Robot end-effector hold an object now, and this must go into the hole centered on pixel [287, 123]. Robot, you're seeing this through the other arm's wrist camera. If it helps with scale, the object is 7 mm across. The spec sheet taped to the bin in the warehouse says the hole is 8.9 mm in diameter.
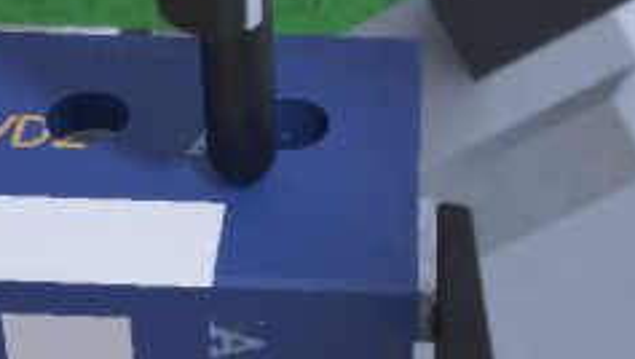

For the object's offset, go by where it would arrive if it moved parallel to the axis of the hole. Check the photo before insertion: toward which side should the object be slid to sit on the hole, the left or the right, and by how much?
The right, 5 mm

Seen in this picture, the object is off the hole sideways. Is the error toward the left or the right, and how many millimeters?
Toward the left, 5 mm

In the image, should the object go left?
No

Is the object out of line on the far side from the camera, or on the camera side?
On the camera side, 8 mm.

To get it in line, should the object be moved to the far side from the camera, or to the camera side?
To the far side from the camera, 8 mm.

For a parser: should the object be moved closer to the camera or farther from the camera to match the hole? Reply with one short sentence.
It should be moved farther from the camera.
